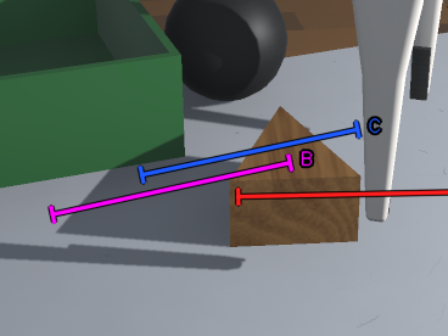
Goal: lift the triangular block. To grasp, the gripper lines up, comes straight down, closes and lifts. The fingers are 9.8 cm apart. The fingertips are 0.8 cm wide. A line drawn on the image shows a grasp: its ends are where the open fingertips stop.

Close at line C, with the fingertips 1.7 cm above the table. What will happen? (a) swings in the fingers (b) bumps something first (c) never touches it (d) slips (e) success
e
